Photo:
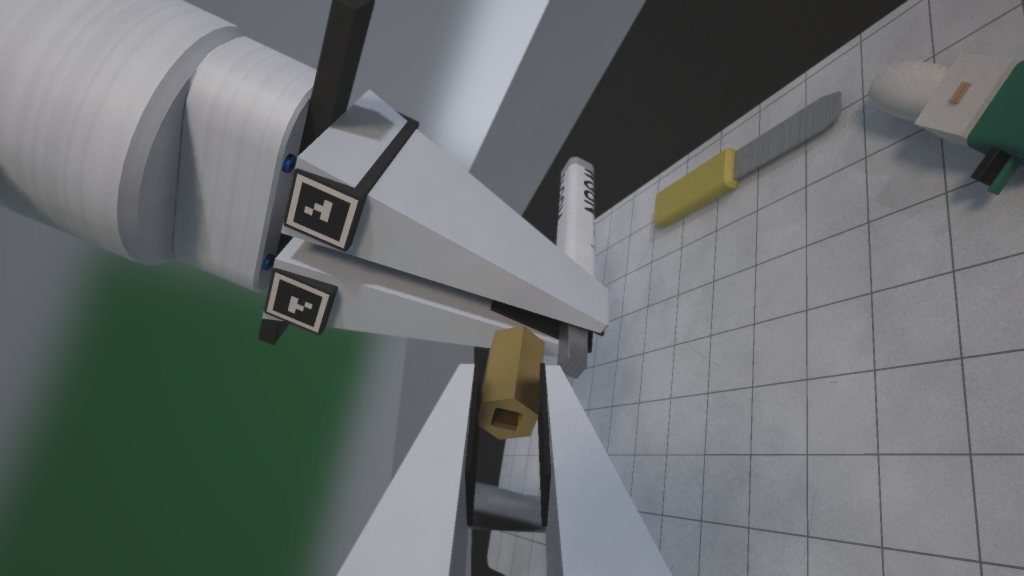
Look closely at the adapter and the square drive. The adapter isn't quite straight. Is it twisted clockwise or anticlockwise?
anticlockwise

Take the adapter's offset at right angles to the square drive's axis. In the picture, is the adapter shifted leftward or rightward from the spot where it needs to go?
It's shifted leftward.

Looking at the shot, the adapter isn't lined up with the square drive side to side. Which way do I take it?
Right

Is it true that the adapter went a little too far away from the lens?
No

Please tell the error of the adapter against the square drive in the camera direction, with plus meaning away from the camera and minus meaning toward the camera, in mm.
-6.8 mm
